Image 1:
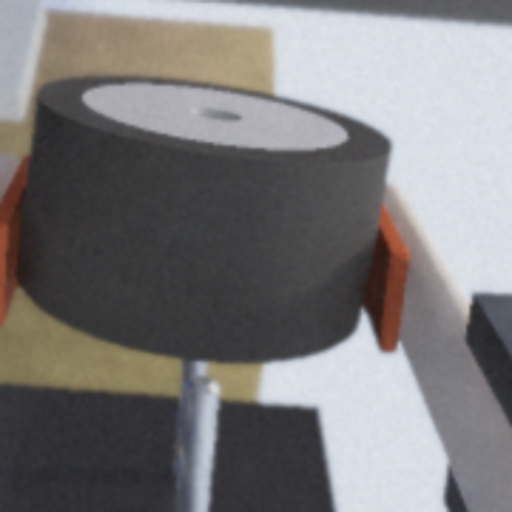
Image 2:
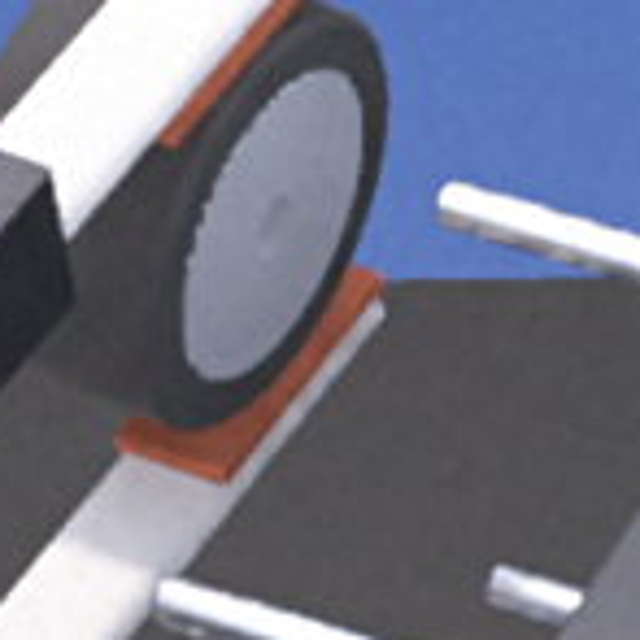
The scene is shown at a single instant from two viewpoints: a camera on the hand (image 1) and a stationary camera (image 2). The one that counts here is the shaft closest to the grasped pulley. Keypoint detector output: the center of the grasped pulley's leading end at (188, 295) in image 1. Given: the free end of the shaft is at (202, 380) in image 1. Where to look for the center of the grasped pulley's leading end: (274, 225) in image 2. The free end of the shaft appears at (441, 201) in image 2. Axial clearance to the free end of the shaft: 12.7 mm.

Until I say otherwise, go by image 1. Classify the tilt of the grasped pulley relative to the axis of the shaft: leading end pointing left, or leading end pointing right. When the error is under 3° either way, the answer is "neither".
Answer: left
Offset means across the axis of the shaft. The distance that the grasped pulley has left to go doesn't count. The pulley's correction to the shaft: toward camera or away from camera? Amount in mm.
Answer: Away from camera, 6 mm.
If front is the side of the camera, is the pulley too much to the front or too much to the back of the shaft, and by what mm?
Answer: Too much to the front, 6 mm.
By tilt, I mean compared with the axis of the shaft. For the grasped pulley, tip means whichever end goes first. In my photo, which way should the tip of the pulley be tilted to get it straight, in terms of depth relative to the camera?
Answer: Away from the camera
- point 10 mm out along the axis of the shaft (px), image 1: (209, 299)
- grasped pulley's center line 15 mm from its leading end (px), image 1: (208, 160)
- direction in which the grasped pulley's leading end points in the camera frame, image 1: [-0.15, 0.97, 0.21]
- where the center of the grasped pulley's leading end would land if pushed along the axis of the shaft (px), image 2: (412, 267)
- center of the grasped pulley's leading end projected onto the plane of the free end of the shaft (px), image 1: (179, 402)
